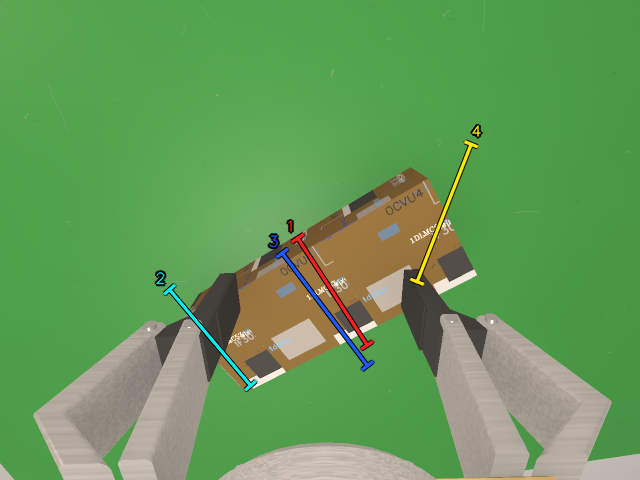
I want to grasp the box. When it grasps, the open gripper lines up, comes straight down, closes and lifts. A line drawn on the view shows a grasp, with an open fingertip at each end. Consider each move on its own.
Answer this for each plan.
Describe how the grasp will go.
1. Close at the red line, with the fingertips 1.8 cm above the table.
It's held firmly, and lifts cleanly.
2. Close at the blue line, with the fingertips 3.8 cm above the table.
The fingers miss it, and close on air.
